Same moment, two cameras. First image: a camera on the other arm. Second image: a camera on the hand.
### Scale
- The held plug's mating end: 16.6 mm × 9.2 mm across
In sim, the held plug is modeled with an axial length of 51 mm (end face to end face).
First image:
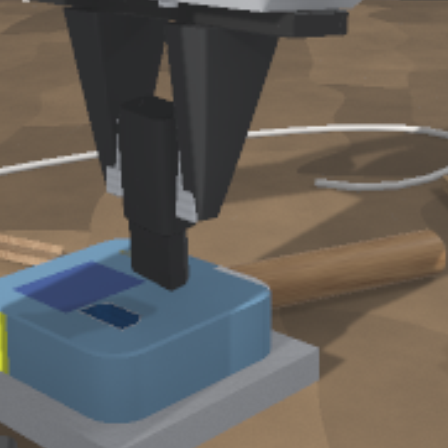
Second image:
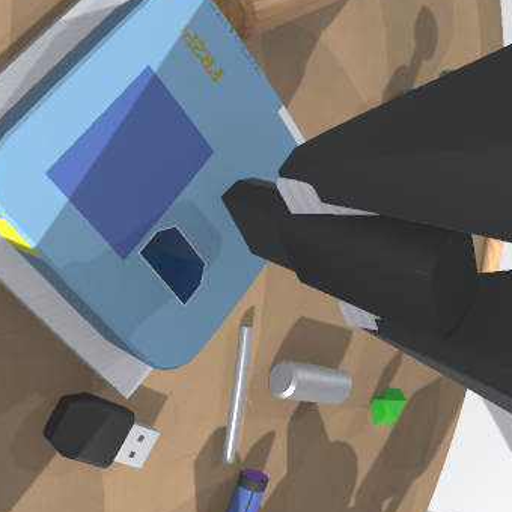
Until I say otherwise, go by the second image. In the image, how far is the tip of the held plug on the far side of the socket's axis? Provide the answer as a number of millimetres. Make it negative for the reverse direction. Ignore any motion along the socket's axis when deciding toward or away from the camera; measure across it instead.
12.0
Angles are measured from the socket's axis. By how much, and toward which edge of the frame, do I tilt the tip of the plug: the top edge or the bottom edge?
8° toward the bottom edge
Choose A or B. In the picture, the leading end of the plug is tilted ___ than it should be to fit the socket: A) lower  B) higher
B
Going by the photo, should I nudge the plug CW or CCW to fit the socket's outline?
Nudge it 4° CCW.
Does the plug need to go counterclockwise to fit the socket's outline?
Yes
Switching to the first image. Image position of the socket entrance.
(113, 314)
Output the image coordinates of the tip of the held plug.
(163, 275)
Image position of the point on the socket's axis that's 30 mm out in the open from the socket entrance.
(110, 211)
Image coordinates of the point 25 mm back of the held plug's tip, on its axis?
(158, 196)
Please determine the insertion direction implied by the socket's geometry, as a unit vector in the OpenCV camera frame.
[0.03, 0.98, 0.21]
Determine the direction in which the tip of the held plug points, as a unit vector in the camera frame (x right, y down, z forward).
[0.08, 0.94, 0.33]
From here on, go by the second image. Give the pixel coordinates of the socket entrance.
(176, 262)
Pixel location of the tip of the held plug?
(250, 211)
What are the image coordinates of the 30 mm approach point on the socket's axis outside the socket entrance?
(276, 288)
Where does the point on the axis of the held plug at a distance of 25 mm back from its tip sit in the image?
(335, 240)
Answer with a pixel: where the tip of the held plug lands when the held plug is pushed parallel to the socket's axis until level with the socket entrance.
(229, 209)
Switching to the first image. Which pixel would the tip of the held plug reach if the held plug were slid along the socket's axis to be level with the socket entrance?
(163, 298)
